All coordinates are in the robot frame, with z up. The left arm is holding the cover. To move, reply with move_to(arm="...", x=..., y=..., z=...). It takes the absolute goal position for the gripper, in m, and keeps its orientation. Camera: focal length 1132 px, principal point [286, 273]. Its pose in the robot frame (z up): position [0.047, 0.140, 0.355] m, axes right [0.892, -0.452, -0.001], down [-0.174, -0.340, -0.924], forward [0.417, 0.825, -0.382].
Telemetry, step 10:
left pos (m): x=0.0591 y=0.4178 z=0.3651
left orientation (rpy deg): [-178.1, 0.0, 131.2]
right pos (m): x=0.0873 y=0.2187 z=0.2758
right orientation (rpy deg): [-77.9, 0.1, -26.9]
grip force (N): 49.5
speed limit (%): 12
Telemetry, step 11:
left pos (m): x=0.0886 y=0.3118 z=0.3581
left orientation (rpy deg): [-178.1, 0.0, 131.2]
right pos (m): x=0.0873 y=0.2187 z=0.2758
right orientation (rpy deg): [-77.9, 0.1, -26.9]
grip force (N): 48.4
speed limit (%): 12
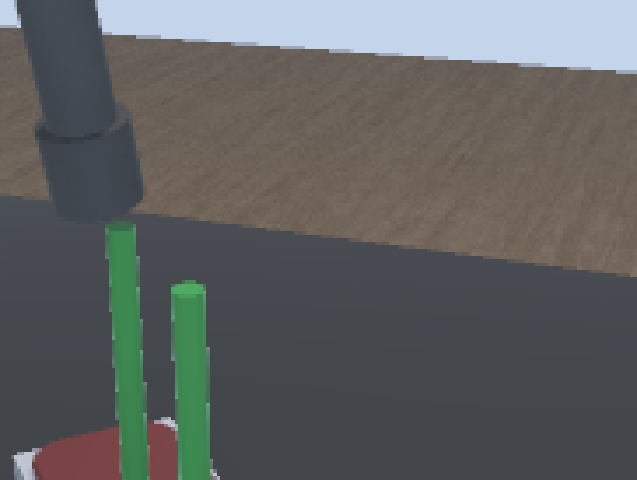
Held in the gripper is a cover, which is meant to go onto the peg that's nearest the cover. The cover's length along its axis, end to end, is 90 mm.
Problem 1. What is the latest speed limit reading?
12%
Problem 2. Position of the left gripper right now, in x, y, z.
x=0.0886 y=0.3118 z=0.3581
